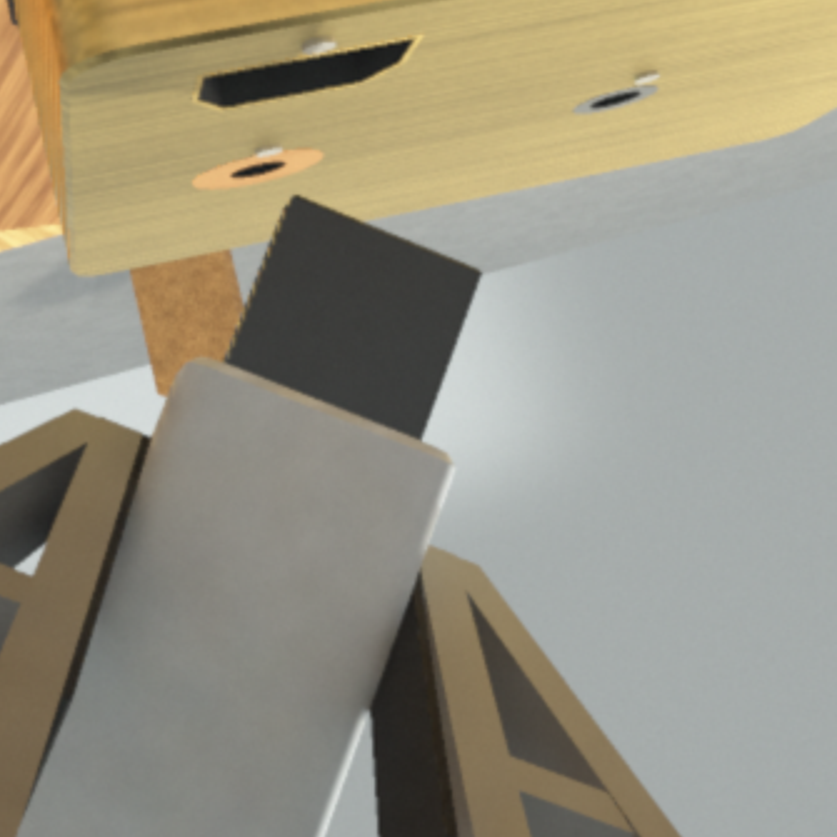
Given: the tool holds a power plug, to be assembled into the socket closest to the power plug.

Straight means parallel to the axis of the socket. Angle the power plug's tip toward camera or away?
toward
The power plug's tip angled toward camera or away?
away
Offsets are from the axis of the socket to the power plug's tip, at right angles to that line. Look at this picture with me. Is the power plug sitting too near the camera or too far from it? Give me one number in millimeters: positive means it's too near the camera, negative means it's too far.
-2.0 mm
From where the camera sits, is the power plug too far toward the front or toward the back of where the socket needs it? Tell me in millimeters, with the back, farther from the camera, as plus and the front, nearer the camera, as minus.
+2.0 mm
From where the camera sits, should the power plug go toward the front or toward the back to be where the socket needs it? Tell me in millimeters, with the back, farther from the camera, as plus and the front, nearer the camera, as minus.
-2.0 mm
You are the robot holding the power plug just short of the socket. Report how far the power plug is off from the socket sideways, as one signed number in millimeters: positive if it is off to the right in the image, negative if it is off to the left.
+2.2 mm
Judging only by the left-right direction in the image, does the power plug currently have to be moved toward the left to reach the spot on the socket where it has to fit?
Yes
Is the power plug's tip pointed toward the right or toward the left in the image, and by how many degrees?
Toward the right, 33°
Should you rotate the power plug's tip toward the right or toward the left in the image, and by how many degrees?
Toward the left, 33°
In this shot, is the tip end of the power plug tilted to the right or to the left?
It's tilted to the right.
